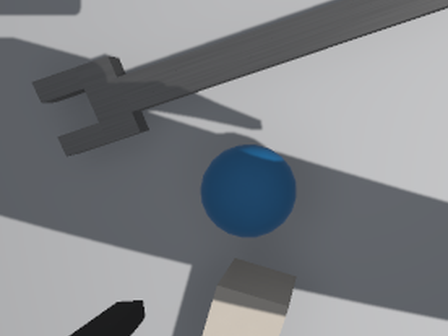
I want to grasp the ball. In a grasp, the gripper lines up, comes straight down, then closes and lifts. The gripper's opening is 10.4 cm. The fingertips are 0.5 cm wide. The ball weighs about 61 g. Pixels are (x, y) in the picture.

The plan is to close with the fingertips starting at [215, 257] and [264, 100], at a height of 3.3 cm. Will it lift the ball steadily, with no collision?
Yes
